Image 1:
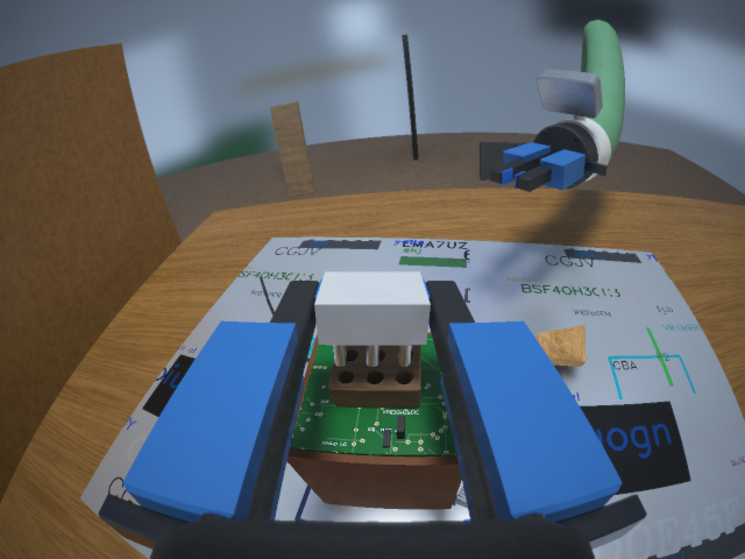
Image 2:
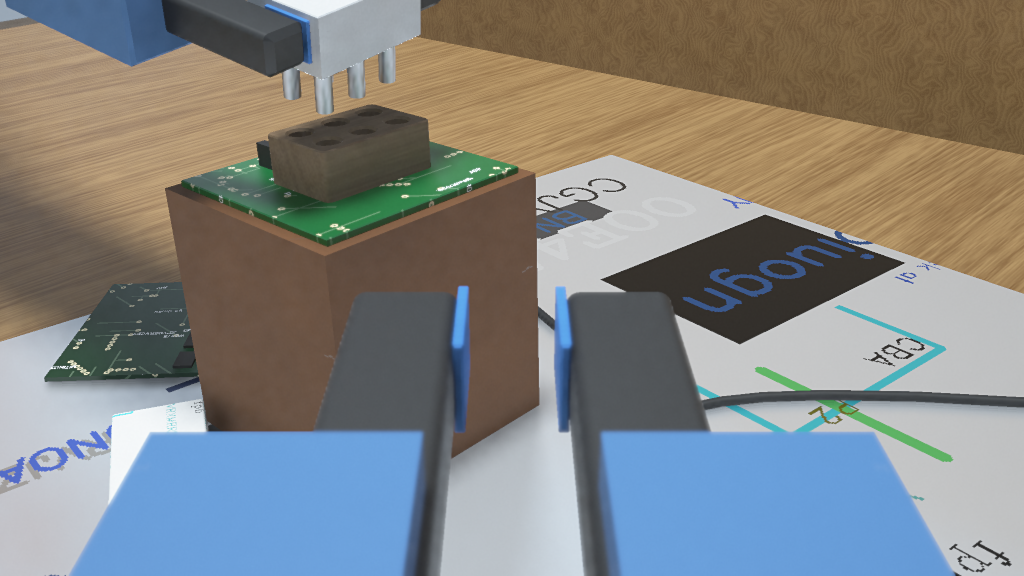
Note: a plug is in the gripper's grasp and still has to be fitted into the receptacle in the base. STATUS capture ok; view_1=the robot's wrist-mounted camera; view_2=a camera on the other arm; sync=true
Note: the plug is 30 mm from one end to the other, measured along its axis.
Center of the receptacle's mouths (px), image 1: (376, 365)
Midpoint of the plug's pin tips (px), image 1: (372, 353)
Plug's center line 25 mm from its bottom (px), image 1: (372, 297)
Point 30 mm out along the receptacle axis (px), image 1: (367, 313)
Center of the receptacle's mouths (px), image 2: (349, 126)
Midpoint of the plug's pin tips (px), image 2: (340, 87)
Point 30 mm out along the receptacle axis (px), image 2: (338, 15)
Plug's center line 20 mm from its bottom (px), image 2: (337, 17)
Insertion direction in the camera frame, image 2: [0.03, 0.90, 0.44]
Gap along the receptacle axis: 10 mm
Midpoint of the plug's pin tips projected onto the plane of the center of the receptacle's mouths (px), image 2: (344, 124)
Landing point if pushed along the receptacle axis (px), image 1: (375, 369)
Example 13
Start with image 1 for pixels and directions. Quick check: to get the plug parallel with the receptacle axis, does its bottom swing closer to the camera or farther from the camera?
Farther
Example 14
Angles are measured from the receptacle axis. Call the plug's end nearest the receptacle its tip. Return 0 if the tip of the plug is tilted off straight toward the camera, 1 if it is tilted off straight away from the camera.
0
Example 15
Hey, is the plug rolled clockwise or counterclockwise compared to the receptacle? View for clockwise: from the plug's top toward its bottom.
Counterclockwise
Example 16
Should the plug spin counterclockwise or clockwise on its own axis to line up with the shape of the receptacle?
Clockwise
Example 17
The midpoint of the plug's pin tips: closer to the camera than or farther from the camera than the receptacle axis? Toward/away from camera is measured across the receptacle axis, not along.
Closer
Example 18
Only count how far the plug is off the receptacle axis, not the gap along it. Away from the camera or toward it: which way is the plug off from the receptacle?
toward
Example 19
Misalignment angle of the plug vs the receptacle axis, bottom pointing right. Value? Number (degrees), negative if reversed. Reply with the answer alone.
-8
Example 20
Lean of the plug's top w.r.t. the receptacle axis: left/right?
Right
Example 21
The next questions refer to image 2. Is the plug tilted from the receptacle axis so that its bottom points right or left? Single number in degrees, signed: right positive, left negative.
-2
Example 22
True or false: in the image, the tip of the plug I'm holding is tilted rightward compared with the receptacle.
False
